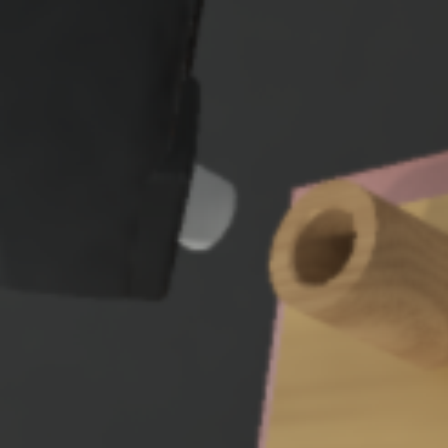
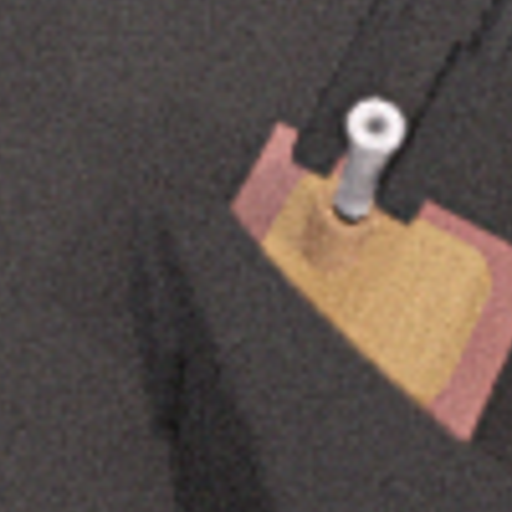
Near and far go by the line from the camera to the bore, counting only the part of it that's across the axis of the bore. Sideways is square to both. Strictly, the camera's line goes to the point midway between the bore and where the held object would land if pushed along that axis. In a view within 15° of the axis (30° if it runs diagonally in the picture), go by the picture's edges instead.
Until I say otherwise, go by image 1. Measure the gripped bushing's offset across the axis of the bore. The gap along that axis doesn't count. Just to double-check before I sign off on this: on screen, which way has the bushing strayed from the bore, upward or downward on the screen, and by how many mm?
Downward, 2.0 mm

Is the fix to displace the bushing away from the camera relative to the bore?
No

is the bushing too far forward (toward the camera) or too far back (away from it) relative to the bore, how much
too far back, 3.5 mm
